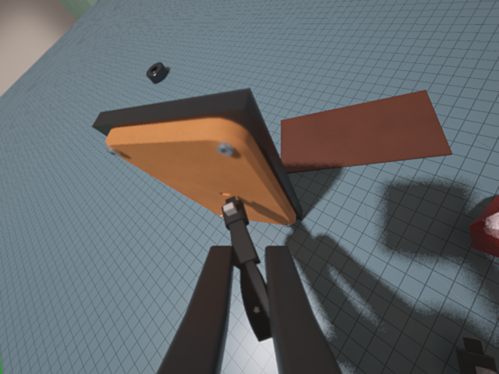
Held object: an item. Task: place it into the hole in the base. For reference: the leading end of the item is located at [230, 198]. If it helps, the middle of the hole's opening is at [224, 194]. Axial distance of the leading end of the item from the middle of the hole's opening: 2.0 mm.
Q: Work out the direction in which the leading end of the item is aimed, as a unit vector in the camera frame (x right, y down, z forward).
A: [-0.26, -0.74, 0.62]
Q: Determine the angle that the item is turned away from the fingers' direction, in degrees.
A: 30.4
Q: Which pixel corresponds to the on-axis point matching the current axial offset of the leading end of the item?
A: [223, 198]
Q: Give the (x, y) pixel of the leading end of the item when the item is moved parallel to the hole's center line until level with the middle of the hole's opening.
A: [231, 194]
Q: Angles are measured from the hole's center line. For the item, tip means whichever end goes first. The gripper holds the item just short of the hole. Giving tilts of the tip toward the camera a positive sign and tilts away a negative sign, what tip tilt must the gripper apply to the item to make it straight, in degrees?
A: +24.7°
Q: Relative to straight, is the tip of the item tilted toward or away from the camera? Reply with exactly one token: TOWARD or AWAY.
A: AWAY
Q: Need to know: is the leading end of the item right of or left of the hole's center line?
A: right
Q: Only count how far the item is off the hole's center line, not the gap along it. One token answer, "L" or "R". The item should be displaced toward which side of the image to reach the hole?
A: L
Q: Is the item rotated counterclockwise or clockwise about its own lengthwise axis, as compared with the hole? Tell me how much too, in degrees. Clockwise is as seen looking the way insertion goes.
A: Hard to tell from this view: probably between 26.0° clockwise and 17.0° counterclockwise. I'd look again from closer, or from another side.
